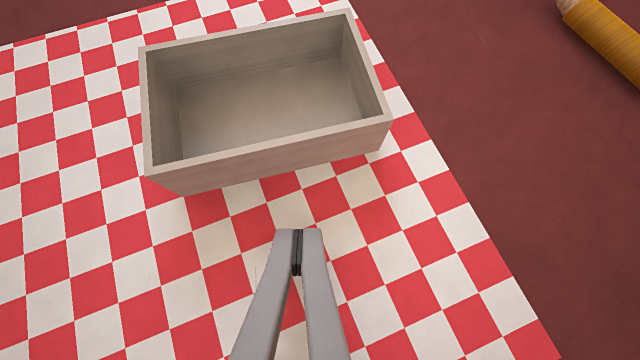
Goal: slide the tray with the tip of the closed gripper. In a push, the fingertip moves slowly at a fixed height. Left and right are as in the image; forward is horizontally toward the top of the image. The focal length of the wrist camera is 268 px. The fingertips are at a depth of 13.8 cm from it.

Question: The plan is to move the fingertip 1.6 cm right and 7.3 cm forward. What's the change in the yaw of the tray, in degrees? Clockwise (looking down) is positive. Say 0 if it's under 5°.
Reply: -24
